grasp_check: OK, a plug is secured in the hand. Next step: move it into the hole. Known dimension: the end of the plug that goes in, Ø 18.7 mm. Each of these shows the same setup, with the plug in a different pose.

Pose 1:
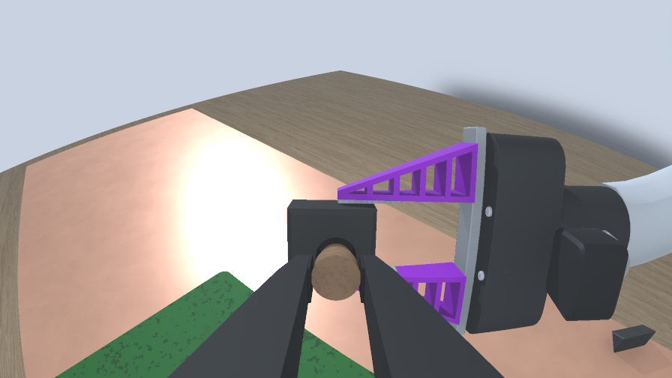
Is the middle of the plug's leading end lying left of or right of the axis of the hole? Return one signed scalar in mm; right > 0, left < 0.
0.0
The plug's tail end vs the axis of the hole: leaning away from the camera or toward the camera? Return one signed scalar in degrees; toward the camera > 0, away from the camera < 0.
0

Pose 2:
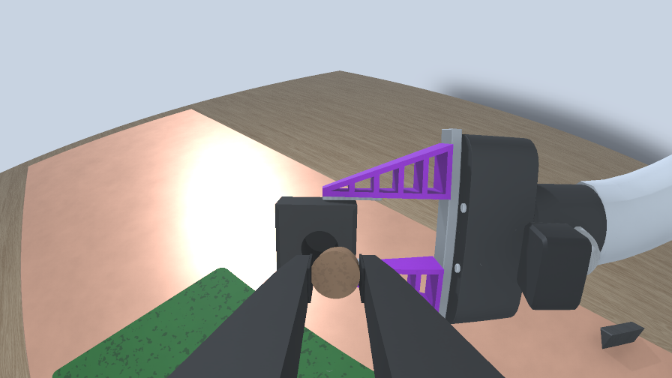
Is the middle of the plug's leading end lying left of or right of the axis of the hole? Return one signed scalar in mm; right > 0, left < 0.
+10.0
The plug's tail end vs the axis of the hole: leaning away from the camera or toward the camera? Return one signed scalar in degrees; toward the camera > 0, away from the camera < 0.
+7

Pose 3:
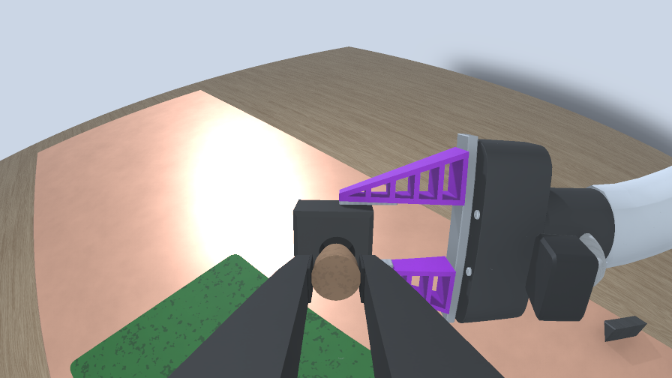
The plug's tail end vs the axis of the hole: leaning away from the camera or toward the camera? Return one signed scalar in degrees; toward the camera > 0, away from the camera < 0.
+4

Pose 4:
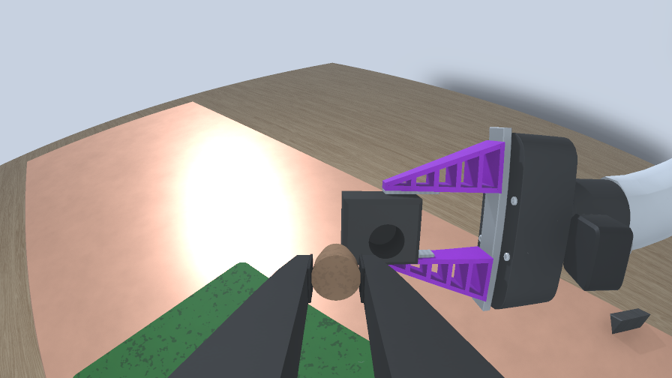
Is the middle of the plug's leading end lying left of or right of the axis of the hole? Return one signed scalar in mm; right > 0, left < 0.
-26.2
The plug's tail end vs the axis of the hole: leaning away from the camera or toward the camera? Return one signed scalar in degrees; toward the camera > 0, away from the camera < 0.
+2

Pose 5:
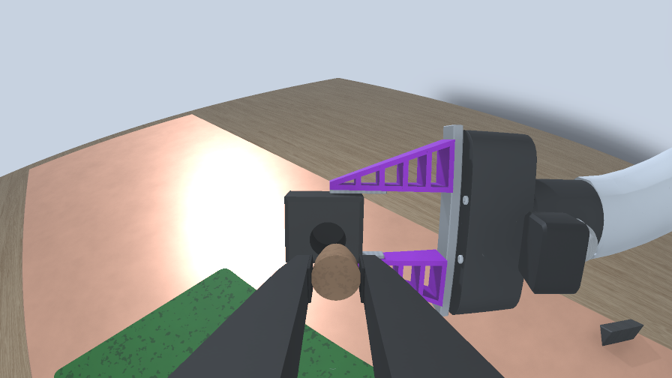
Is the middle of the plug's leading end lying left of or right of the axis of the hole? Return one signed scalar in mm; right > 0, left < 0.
+4.2
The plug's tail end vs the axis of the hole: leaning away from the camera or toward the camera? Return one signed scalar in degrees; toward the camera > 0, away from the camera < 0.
-1
